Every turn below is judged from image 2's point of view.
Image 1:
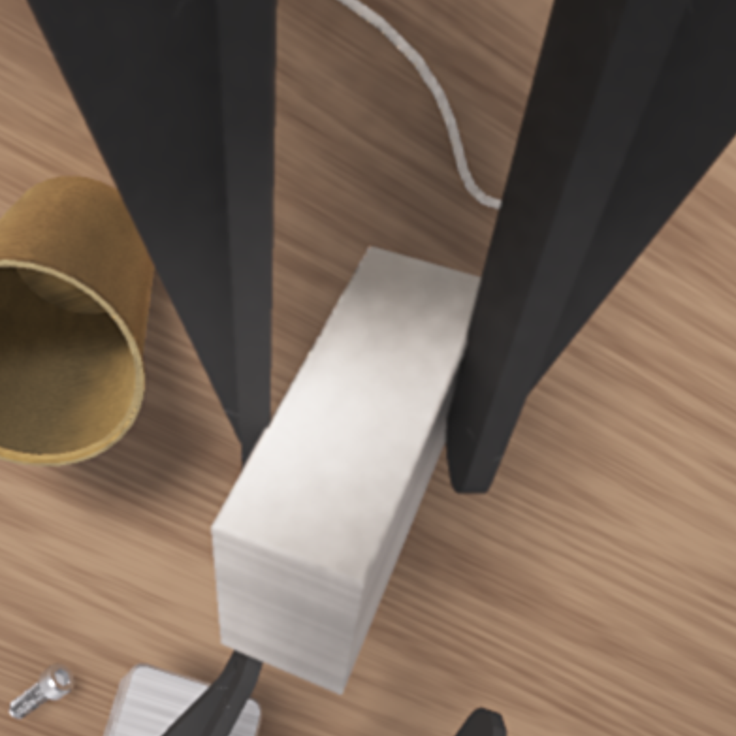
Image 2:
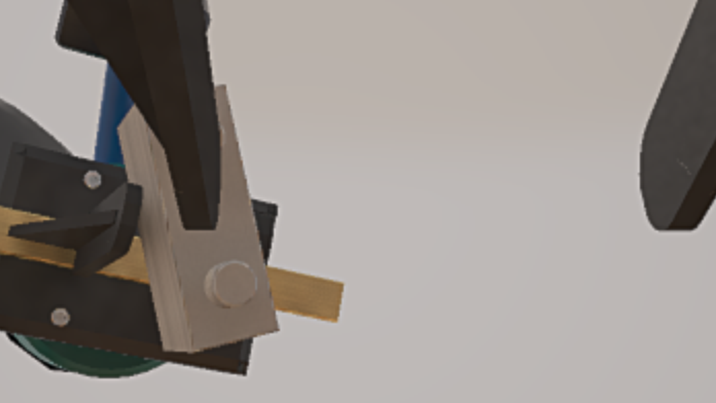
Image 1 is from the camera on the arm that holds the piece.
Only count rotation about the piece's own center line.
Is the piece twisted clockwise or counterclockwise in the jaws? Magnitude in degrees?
counterclockwise, 24°
